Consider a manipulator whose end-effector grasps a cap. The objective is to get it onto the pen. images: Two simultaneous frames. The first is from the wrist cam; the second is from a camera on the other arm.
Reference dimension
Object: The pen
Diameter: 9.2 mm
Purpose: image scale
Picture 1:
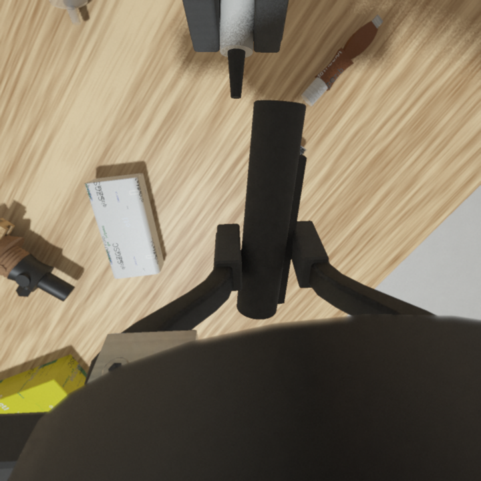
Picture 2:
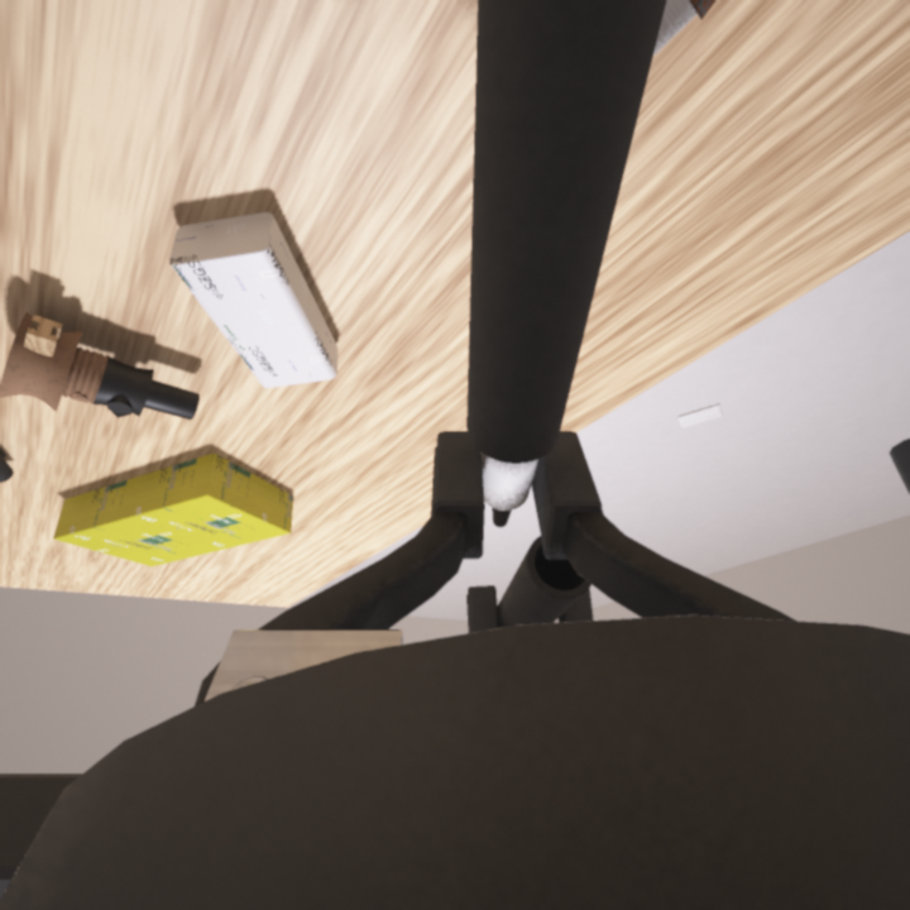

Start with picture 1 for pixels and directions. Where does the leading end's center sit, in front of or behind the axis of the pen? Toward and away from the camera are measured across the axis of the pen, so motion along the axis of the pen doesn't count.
in front
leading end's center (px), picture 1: (280, 103)
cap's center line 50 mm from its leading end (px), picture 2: (516, 622)
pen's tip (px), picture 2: (500, 520)
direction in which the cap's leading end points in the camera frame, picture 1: [0.08, -0.93, -0.36]
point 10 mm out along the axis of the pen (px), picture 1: (235, 138)
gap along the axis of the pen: 2.7 mm
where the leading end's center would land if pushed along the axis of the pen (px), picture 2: (564, 556)
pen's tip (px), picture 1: (235, 97)
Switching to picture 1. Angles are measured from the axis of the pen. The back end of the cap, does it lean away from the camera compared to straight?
Yes
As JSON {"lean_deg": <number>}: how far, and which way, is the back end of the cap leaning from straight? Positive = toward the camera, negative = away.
{"lean_deg": -8}
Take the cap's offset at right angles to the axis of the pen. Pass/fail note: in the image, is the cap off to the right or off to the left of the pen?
Off to the right
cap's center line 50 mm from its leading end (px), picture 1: (259, 285)
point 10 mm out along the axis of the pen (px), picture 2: (496, 546)
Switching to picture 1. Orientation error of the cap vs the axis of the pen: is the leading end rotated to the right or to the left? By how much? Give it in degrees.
right, 4°
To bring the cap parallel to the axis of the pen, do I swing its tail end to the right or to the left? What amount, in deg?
right, 4°
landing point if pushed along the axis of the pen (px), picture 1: (280, 90)
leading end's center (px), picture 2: (561, 563)
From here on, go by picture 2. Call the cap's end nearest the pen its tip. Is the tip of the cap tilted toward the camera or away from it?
toward
